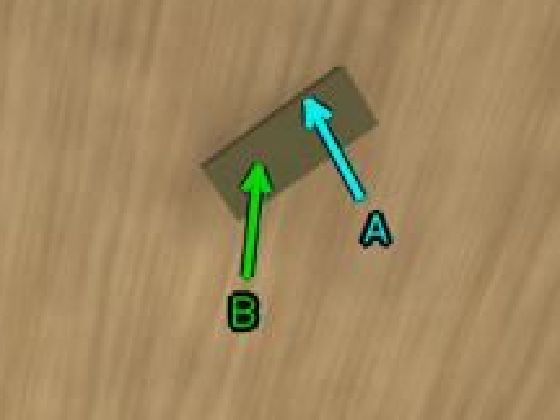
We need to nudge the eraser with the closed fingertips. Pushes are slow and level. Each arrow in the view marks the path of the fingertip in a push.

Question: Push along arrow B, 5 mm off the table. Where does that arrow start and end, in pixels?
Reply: From (246, 275) to (258, 168)

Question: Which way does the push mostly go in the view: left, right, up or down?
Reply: up

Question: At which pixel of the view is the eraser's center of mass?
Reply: (286, 145)

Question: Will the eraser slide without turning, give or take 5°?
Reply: No.
